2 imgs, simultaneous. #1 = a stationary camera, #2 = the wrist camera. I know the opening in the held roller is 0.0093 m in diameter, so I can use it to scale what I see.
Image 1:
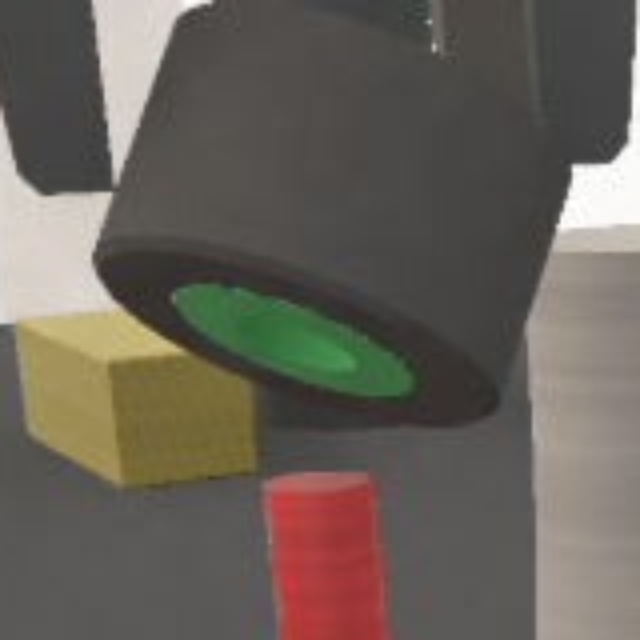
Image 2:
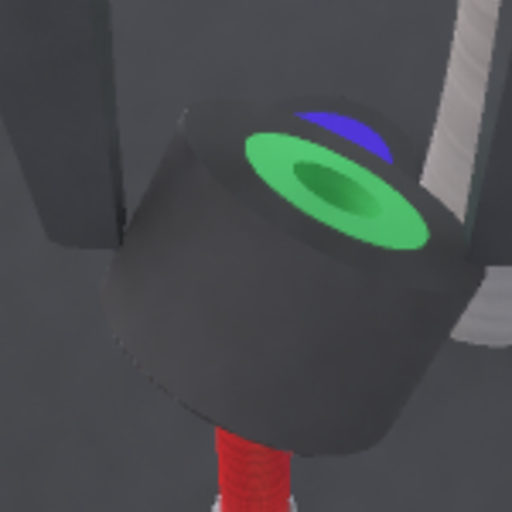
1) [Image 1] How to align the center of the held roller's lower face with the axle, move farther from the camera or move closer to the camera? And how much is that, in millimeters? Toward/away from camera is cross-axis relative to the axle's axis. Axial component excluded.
1 mm farther
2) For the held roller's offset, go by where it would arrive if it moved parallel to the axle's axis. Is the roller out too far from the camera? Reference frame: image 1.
No
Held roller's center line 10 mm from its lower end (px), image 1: [336, 224]
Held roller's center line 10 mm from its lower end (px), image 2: [291, 271]
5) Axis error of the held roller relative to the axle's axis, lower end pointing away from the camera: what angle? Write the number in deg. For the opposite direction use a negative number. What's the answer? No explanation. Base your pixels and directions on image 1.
-26
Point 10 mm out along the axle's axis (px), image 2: [254, 346]
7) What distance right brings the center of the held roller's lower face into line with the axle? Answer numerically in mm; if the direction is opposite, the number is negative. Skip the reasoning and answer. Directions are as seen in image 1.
1
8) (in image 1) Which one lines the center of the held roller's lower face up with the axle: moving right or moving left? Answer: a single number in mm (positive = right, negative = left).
1
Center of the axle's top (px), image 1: [316, 481]
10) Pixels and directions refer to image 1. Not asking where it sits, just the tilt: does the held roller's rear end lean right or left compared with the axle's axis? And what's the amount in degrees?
23 deg right
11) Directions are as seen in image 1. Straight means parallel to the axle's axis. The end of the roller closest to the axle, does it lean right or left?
It leans left.
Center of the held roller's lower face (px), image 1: [295, 344]
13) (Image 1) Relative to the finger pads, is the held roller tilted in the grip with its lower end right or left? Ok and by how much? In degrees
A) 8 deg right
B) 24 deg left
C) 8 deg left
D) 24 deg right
B
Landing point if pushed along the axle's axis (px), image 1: [309, 486]
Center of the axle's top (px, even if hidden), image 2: [254, 402]
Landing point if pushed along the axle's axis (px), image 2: [247, 413]
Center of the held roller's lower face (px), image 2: [246, 352]
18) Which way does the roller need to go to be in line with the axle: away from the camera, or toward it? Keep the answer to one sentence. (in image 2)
It needs to go away from the camera.
